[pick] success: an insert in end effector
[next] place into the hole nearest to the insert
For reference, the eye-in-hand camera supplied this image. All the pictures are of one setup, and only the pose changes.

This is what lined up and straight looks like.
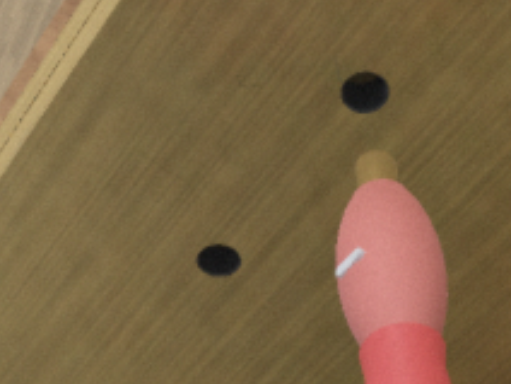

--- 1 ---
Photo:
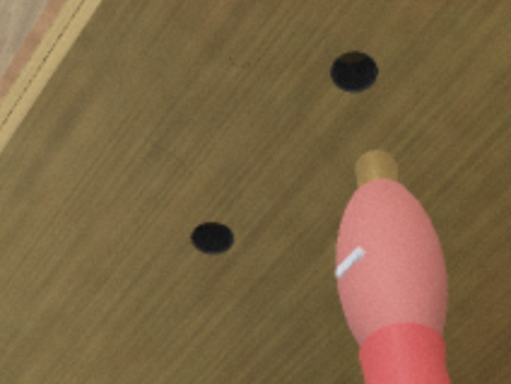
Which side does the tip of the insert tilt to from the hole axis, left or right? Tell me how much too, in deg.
0 degrees

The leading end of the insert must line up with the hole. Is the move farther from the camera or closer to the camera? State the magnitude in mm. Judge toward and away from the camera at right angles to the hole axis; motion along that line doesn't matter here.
0.9 mm farther

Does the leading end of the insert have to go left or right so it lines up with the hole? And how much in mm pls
0.8 mm left
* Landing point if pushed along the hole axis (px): [360, 63]
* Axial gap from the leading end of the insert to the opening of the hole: 16.5 mm

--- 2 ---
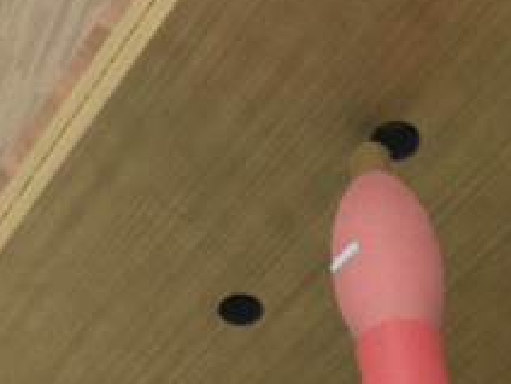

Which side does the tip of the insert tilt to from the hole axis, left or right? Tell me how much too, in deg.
1 degree left

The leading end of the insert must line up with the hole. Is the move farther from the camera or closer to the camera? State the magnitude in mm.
0.8 mm farther

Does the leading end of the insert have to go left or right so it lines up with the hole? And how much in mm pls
2.7 mm right
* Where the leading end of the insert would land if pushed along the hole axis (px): [367, 138]
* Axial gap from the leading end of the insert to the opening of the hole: 3.0 mm

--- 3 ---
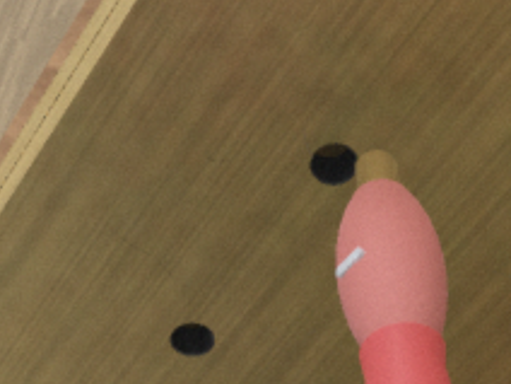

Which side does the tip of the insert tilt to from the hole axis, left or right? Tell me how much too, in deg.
3 degrees right

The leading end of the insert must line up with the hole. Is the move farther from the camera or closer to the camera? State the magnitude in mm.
3.6 mm farther

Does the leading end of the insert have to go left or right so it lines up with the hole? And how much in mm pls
4.1 mm left
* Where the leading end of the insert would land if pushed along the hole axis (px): [367, 127]
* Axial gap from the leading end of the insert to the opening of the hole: 6.8 mm

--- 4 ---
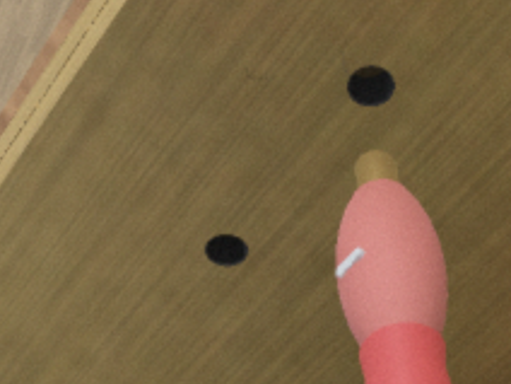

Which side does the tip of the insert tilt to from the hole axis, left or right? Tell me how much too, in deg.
1 degree left

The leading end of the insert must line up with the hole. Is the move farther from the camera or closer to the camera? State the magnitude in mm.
1.2 mm farther

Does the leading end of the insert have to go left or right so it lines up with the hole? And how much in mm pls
0.5 mm right
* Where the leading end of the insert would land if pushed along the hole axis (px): [365, 76]
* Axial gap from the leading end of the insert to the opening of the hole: 14.2 mm

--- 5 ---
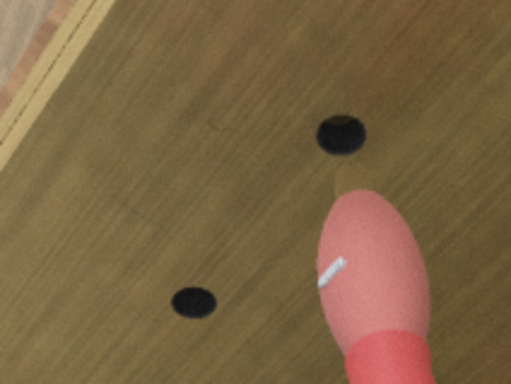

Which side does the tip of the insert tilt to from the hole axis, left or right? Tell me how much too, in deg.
2 degrees left

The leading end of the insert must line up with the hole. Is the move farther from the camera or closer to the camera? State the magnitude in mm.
1.0 mm closer

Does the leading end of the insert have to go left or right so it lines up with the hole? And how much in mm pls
0.6 mm left
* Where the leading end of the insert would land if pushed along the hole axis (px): [348, 143]
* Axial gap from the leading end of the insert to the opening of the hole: 5.3 mm
